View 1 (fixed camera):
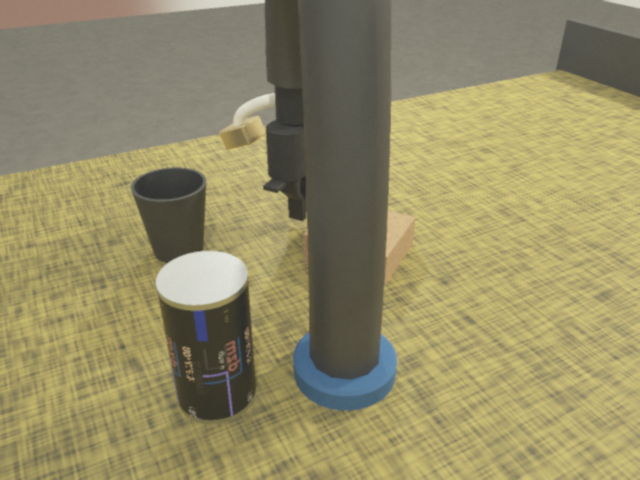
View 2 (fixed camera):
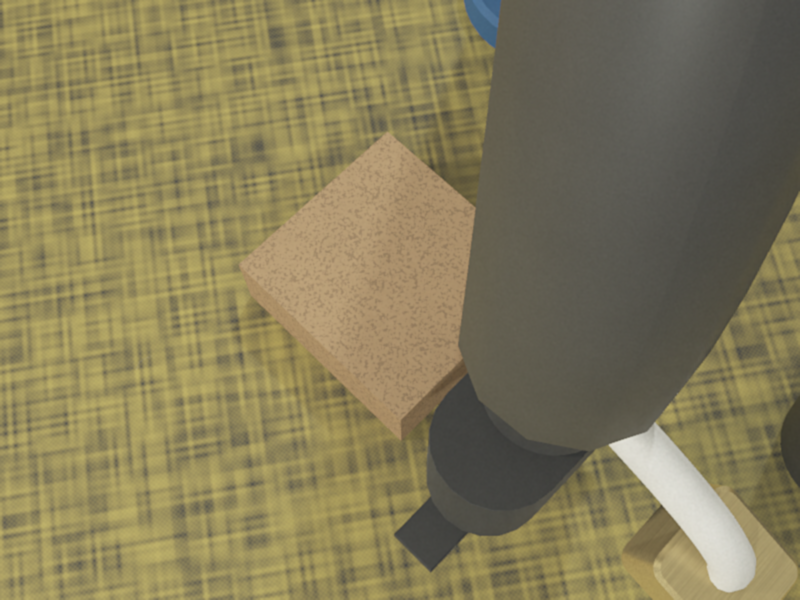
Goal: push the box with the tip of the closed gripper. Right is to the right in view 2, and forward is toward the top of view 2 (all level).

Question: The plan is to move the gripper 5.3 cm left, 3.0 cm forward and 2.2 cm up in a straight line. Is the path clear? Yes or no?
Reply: No
